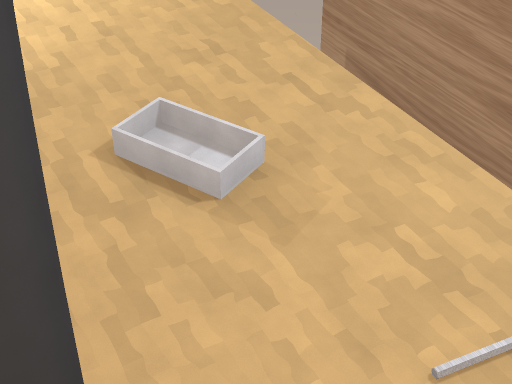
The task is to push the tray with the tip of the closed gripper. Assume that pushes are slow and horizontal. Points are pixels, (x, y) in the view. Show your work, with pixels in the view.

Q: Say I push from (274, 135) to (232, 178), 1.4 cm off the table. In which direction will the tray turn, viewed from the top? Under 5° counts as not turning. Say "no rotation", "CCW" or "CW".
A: Center of mass: (188, 148)
Looking along the push, its line passes 6.1 cm left of the center of mass.
Pushing on the left turns it clockwise.
Answer: CW
